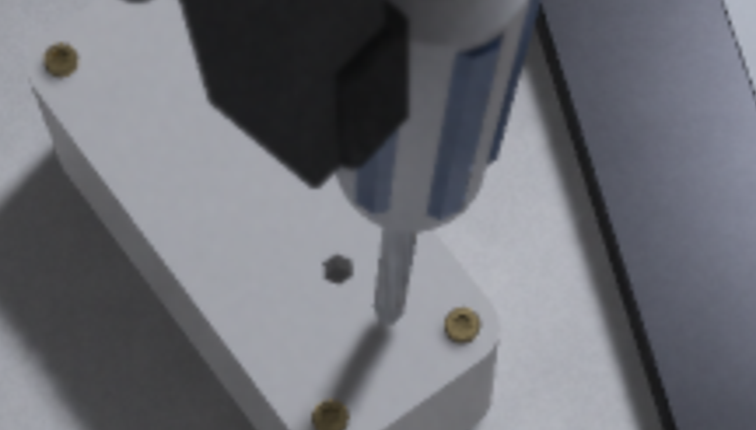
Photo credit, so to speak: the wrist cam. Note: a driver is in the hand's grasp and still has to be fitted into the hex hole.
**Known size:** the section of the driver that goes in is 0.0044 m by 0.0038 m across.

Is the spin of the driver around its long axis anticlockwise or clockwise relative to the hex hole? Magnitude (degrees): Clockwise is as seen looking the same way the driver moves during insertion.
Unclear from this view: somewhere between 4.0° anticlockwise and 33.0° anticlockwise. A closer look or another angle would help.

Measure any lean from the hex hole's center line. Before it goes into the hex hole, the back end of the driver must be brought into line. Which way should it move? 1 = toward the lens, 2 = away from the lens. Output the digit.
2

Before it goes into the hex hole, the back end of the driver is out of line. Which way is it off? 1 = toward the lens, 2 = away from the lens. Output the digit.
1

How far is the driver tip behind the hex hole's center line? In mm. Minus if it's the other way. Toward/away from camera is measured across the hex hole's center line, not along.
-8.0

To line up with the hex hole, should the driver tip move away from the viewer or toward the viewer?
Away

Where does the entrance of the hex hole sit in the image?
(337, 269)

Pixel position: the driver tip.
(388, 310)

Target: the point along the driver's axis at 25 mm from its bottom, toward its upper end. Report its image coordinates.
(394, 268)

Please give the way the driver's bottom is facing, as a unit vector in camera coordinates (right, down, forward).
[-0.07, 0.26, 0.96]

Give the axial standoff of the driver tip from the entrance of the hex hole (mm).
3.6

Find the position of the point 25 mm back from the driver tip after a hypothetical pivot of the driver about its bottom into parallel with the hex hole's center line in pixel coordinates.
(386, 249)

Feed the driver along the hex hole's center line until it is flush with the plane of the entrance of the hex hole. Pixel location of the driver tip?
(388, 319)

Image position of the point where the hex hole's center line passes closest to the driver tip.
(336, 261)

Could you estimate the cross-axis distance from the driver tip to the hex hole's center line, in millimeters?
10.5
